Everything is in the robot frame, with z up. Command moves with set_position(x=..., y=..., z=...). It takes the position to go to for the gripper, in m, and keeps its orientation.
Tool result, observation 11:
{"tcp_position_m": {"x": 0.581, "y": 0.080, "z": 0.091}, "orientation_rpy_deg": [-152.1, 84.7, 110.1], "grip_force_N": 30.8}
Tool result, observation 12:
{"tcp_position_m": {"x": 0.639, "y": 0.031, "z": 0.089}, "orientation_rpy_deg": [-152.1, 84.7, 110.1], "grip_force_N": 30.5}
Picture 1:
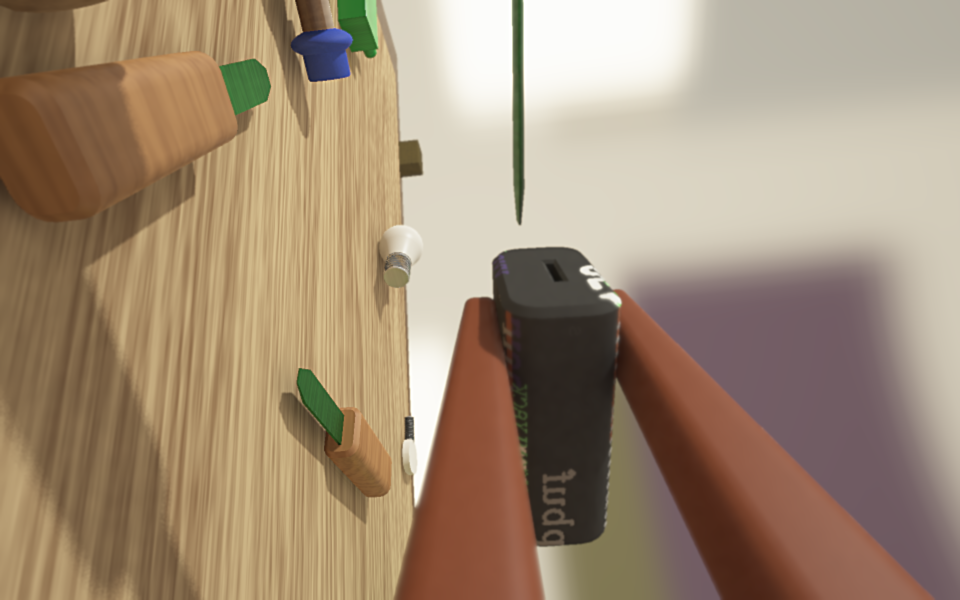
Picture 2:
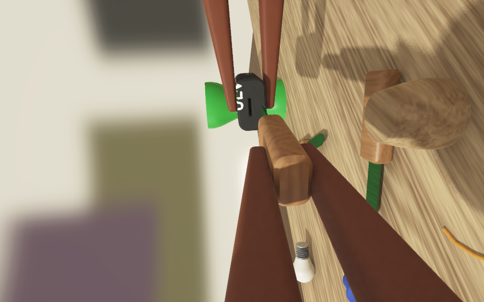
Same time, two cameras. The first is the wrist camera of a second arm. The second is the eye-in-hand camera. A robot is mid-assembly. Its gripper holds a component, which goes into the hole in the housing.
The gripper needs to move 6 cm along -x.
set_position(x=0.579, y=0.031, z=0.089)
